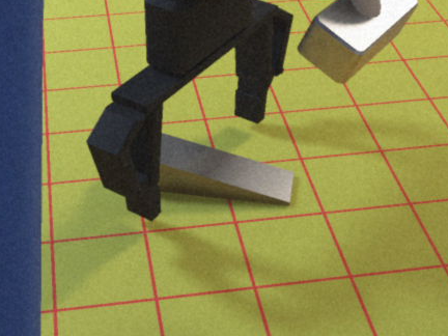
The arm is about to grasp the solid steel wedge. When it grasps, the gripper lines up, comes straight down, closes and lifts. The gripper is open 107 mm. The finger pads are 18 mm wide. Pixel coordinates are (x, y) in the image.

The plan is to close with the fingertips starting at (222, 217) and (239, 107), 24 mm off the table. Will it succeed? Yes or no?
No
